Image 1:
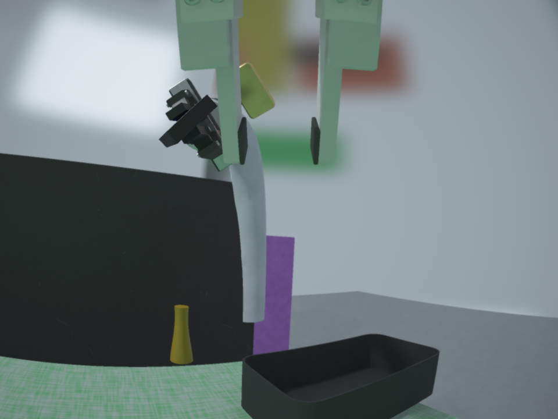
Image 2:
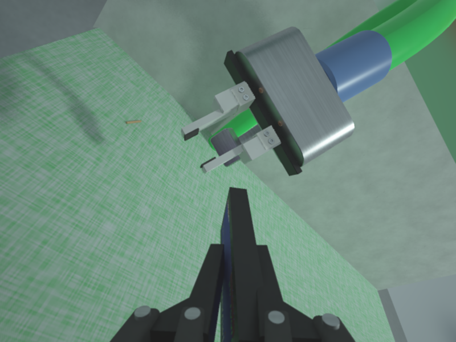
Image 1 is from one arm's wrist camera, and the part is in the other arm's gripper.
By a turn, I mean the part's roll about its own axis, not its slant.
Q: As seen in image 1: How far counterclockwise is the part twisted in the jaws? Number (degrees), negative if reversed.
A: 12
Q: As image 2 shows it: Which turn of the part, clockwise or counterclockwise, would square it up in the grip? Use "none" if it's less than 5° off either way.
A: Counterclockwise
